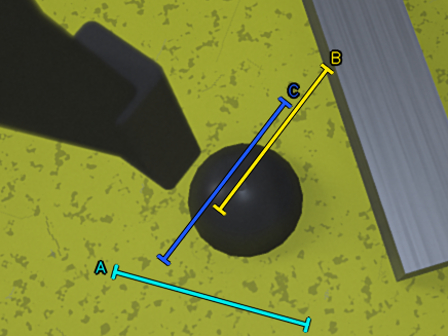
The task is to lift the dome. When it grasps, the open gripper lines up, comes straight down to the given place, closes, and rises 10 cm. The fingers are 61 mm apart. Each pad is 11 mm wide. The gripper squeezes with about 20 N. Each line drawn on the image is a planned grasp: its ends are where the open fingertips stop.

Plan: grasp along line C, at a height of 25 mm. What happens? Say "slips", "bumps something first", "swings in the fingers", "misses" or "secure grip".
misses
